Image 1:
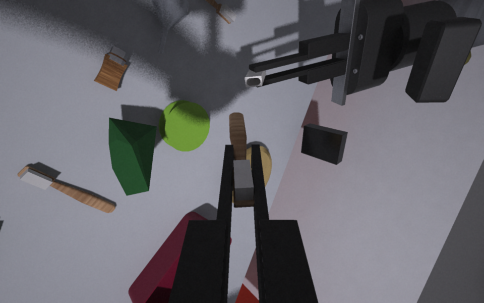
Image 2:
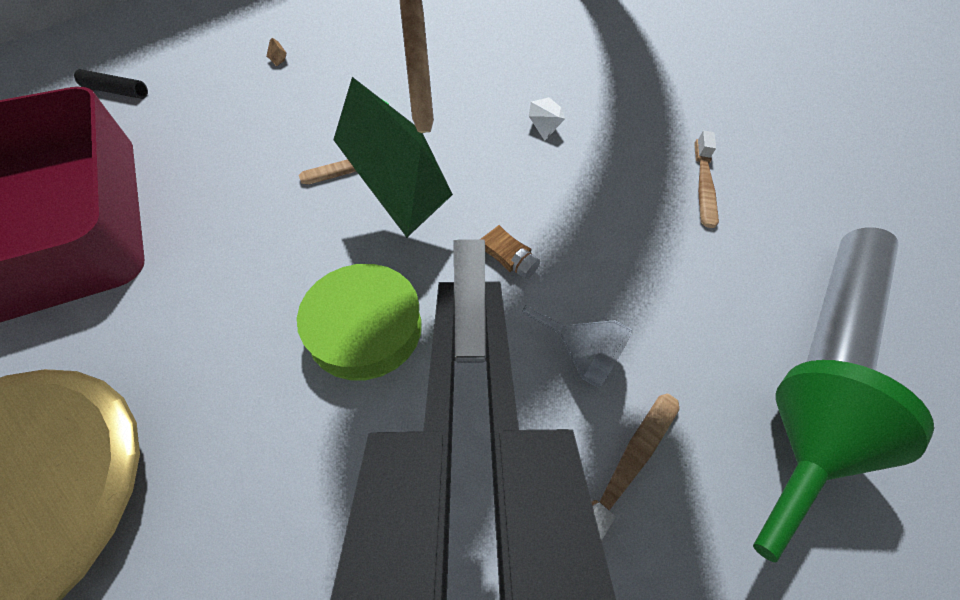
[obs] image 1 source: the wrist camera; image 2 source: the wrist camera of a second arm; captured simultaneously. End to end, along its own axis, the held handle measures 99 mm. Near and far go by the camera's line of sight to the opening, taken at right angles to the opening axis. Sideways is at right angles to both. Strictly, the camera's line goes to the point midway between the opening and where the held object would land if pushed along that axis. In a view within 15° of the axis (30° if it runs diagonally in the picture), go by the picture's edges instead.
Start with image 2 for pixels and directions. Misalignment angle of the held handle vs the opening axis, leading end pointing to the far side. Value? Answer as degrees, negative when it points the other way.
14

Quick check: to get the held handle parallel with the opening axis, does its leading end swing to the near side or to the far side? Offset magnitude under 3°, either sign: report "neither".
Near side

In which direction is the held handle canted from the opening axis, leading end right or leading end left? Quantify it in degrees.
4° right

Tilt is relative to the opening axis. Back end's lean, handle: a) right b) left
b

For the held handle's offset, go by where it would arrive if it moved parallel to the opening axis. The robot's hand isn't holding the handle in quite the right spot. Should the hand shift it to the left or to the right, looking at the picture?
It should shift it to the right.

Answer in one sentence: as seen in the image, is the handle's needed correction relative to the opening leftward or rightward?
Its needed correction is rightward.

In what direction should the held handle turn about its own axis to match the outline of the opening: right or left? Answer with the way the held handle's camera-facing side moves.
Right

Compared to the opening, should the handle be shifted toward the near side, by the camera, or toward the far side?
Toward the near side, 12.1 mm.

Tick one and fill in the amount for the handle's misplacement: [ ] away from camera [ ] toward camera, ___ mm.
Away from camera, 12.1 mm

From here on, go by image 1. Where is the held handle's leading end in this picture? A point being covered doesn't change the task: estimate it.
[236, 114]

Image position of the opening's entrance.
[253, 81]

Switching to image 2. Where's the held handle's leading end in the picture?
[424, 131]

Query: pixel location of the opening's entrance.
[469, 241]

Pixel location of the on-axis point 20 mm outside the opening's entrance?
[468, 179]

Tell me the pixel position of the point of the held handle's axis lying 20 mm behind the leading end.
[417, 66]

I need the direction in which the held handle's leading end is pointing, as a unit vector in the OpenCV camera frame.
[0.07, 0.95, 0.30]

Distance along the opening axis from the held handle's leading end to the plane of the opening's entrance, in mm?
38.9 mm

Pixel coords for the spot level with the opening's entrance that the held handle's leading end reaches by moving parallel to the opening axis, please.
[426, 245]

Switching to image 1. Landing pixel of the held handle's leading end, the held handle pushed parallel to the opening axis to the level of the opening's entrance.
[243, 97]

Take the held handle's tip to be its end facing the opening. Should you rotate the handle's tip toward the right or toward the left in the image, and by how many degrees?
Toward the right, 14°

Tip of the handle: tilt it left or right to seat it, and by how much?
Right by 14°

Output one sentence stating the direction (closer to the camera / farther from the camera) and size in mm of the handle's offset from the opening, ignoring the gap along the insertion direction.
The handle is 18.7 mm farther from the camera.
